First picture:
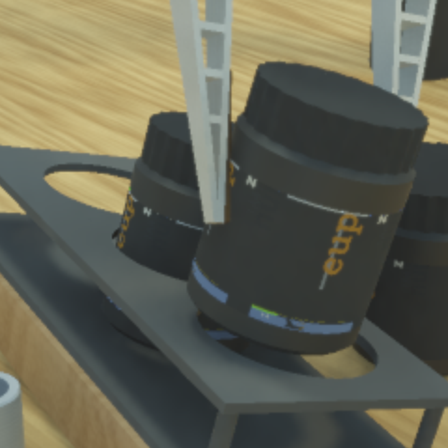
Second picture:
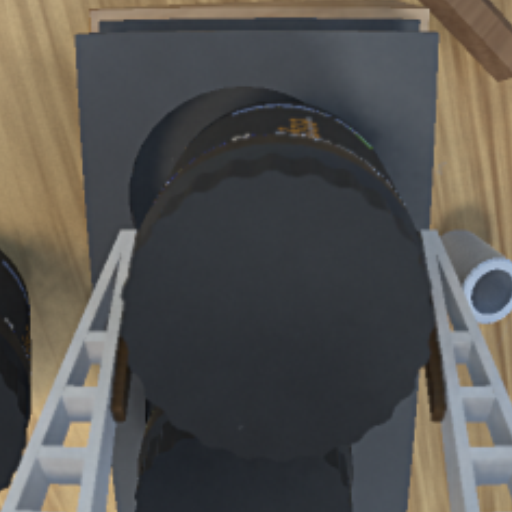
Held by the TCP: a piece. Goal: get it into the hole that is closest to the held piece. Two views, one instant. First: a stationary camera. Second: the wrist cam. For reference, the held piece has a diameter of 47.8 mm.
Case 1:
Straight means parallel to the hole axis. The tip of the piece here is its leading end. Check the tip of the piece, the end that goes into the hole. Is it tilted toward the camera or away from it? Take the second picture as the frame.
Away from it
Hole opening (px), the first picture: (288, 335)
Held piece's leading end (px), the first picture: (270, 314)
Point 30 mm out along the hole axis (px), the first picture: (317, 233)
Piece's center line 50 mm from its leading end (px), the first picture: (327, 142)
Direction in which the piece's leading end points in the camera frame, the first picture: [-0.28, 0.88, 0.38]
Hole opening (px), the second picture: (244, 201)
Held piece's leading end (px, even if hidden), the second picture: (279, 210)
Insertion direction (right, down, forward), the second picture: [0.00, -0.32, 0.95]
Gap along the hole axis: 6.0 mm
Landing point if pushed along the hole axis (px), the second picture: (279, 201)
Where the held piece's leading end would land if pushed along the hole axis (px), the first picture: (264, 334)
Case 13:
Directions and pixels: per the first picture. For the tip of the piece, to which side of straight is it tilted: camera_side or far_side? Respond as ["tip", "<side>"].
["tip", "far_side"]
